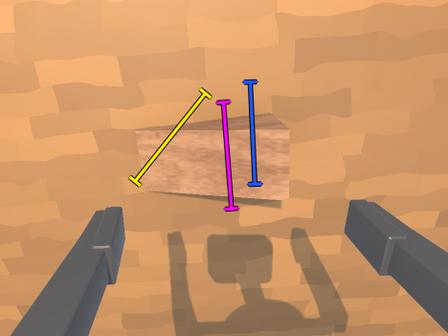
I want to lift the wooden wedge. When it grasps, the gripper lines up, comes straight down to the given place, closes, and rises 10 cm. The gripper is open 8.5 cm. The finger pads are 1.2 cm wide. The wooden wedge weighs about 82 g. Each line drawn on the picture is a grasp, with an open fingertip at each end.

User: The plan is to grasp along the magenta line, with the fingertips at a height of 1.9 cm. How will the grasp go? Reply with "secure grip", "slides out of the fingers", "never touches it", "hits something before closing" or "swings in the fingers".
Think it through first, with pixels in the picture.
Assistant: Open fingertips: (223, 102) and (231, 208)
Way in: clear.
The fingers overlap it by 1.5 cm from their tips.
Width at the pads: 5.1 cm
Once gripped, the pads press on it head-on.
Weight: about 82 g
Center of mass: (227, 157), 0.0 cm horizontally from the middle of where it's gripped
The pads can hold that.
Answer: secure grip
